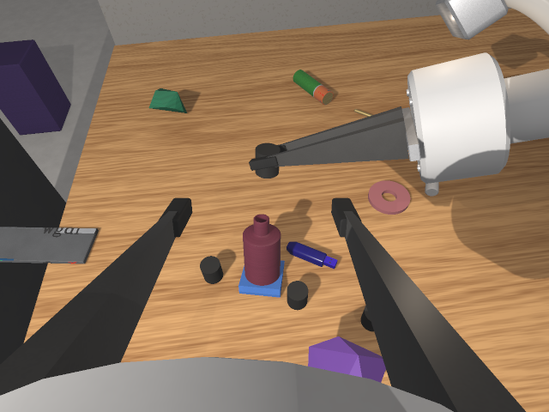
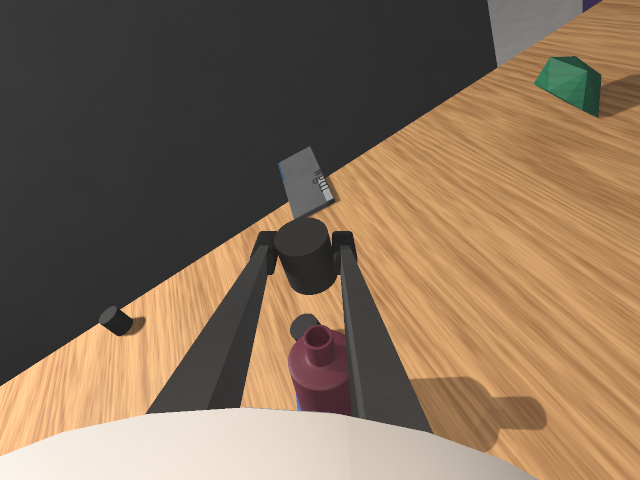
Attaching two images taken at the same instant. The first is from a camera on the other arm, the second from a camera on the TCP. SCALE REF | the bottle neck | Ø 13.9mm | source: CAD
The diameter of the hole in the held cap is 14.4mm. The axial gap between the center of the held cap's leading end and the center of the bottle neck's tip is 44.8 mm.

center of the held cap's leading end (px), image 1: [267, 172]
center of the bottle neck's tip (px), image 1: [261, 218]
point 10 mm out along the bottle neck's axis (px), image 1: [261, 209]
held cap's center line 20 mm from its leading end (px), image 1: [267, 150]
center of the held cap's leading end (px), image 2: [313, 275]
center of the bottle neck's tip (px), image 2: [317, 336]
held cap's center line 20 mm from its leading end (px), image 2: [301, 238]
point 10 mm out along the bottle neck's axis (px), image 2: [315, 323]
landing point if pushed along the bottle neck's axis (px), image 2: [325, 344]
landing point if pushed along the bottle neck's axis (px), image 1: [267, 216]
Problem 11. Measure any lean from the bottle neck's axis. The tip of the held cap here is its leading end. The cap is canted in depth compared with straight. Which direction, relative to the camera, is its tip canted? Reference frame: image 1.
Away from the camera
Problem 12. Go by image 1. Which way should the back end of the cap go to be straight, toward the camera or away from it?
Away from the camera, by 5.3°.
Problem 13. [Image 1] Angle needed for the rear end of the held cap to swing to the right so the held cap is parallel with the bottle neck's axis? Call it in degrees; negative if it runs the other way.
-1.9
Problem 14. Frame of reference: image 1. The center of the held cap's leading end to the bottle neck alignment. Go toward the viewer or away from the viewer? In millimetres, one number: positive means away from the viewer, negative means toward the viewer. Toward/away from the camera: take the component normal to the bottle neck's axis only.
-2.1
